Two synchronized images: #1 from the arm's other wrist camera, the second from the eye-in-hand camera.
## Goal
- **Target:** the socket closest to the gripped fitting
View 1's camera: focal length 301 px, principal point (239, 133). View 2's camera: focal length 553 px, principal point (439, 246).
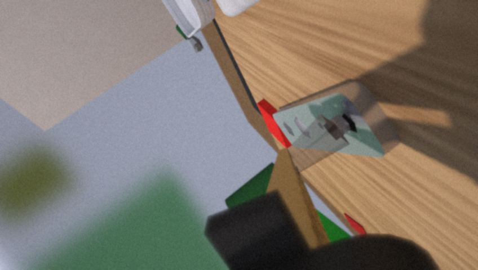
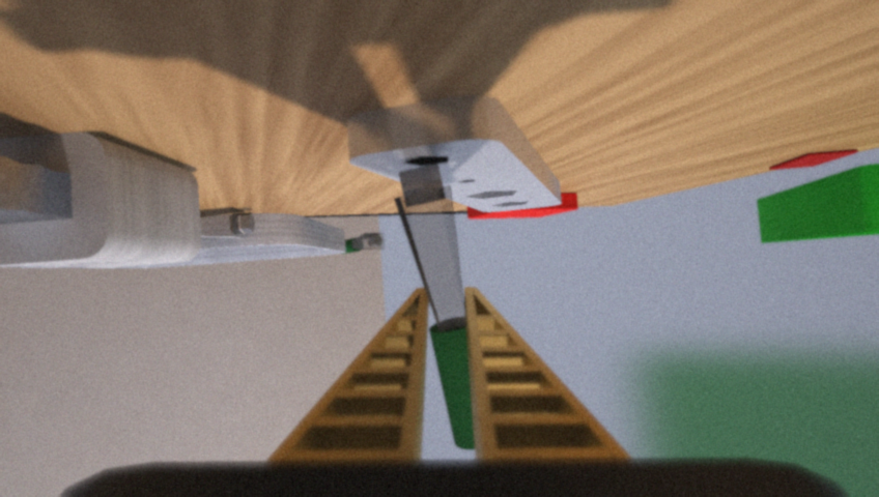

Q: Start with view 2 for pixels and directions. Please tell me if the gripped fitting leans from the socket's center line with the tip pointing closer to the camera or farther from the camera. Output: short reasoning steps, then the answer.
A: If it were straight, the gripped fitting would be seen about 79° from end-on
It's seen about 88° from end-on
Its rear end leans 88 - 79 = 9° farther from the camera, so its tip points closer to the camera
Answer: closer

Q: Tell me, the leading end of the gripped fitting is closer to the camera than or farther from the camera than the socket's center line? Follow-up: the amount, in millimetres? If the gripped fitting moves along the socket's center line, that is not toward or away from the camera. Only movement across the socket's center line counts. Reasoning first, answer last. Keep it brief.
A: View 2: tip at (418, 168), socket at (427, 160)
View 1: tip at (344, 121), socket at (348, 123)
Let g be the gap along the axis, d the offset away from view 2's camera, and s the offset to the right in view 2
s ≈ -2.5 mm
In view 2 it looks 1.6 mm out along the axis: 0.98 g + 0.2 d = 1.6
In view 1 it looks -2.4 mm across the axis (down is positive): -0.54 d + 0.84 s = -2.4
Solving: g = 1.5 mm, d = 0.6 mm
Answer: farther, 0.6 mm

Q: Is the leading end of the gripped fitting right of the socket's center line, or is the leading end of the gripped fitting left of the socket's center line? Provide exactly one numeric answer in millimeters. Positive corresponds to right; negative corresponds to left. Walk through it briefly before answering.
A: Tip at (418, 168), socket at (427, 160)
Gap along the axis ≈ 1.6 mm
Pushed straight in, it lands at (418, 162)
Its miss has a component of 9.9 px left
Scale that way ≈ 3.93 px/mm
Offset = 9.9 / 3.93 = 2.5 mm
Answer: -2.5

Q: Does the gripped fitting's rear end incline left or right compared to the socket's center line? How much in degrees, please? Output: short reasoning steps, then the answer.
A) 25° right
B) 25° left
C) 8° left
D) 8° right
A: Tip at (418, 168)
50 mm back along its center line: (459, 354)
If it were straight, that would be at (432, 365)
The difference has a component of 27.8 px right
At about 3.88 px/mm, that's 27.8 / 3.88 = 7.2 mm
Its rear end leans asin(7.2 / 50) = 8° that way, so its tip points left
Answer: D

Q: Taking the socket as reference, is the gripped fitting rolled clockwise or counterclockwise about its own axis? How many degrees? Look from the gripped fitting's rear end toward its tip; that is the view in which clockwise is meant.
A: clockwise, 16°
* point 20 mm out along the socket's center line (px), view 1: (317, 146)
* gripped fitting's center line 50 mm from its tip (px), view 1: (267, 181)
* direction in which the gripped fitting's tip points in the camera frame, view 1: [0.77, -0.63, -0.11]
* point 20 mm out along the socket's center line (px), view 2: (433, 239)
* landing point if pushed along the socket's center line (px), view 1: (346, 119)

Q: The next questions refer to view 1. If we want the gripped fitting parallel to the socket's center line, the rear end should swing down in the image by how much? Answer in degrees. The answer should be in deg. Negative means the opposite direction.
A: -2

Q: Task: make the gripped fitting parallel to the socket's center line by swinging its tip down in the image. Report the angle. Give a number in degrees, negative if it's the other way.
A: 2

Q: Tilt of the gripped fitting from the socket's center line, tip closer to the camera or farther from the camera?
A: closer

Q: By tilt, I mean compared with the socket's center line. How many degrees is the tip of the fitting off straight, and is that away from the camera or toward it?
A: 12°, toward the camera
